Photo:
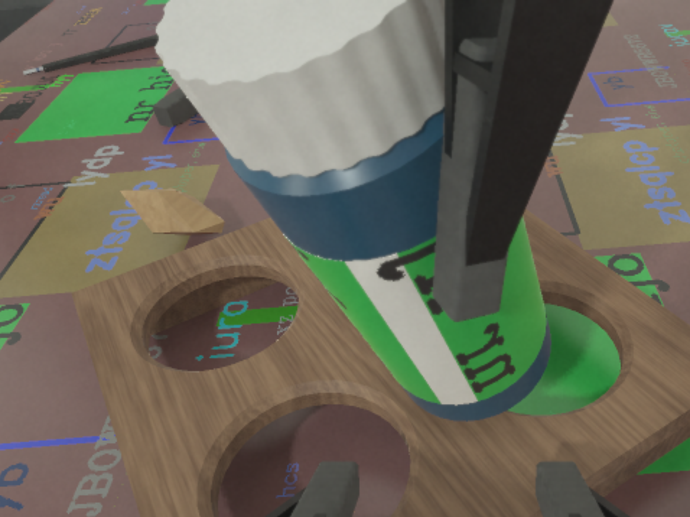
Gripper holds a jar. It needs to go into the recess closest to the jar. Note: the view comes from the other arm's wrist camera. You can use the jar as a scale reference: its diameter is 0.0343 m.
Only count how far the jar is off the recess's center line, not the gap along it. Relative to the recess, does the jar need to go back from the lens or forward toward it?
Back from the lens, 9.2 mm.
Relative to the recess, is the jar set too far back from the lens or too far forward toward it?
Too far forward toward the lens, 9.2 mm.
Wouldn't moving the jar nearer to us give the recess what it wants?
No
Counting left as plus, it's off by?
14.0 mm
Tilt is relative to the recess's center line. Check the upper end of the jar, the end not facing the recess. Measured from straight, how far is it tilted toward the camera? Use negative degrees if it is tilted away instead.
15°
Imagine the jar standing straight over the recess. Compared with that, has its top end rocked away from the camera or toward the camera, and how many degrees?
Toward the camera, 15 degrees.
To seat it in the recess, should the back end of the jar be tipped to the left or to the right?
right
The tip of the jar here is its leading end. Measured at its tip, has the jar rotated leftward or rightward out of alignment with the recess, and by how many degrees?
Rightward, 11°
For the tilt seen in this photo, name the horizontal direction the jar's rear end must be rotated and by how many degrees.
Right, 11°
